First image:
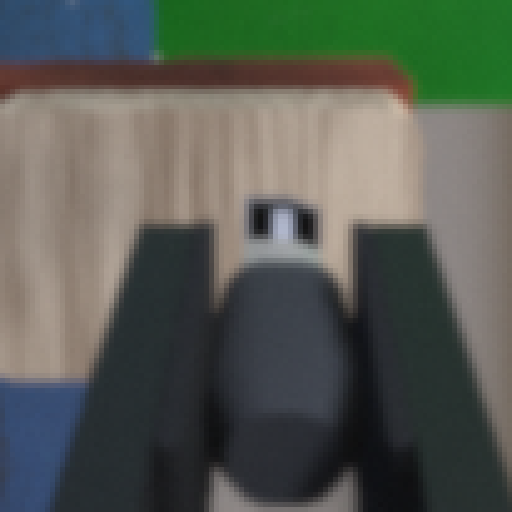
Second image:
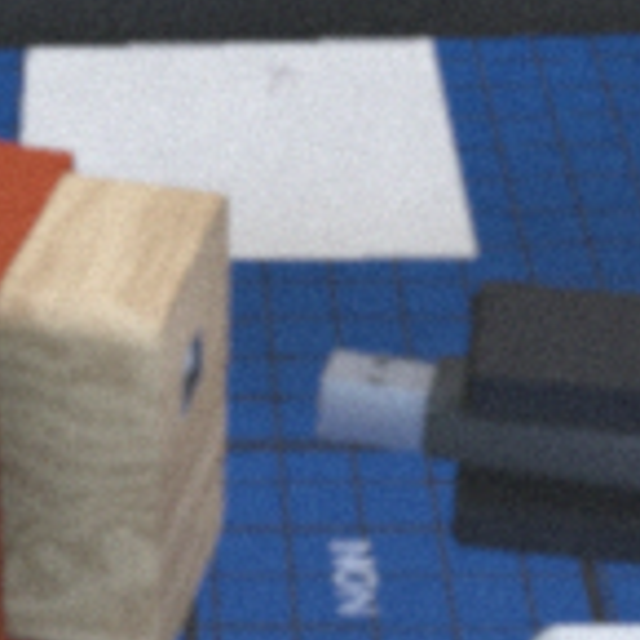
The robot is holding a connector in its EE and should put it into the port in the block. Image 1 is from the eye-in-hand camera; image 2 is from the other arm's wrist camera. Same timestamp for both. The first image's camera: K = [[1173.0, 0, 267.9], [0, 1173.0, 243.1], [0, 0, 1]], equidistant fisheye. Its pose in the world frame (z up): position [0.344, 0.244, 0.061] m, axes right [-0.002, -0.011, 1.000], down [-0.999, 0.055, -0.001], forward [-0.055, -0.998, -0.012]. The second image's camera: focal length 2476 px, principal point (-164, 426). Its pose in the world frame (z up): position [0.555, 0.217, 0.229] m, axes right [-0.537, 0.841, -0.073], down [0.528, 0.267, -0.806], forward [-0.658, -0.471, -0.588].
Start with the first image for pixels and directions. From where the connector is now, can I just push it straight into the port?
Yes. It's lined up and straight, so guide it straight in.
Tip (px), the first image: (282, 276)
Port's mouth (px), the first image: (282, 237)
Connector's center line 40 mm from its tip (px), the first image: (284, 444)
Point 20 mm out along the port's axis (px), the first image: (283, 288)
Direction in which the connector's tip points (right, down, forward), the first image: [0.01, -0.25, 0.97]
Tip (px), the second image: (326, 390)
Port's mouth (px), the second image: (192, 369)
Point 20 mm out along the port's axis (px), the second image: (362, 395)
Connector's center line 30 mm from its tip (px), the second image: (595, 431)
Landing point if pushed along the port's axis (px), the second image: (191, 369)
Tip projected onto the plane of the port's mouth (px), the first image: (282, 237)
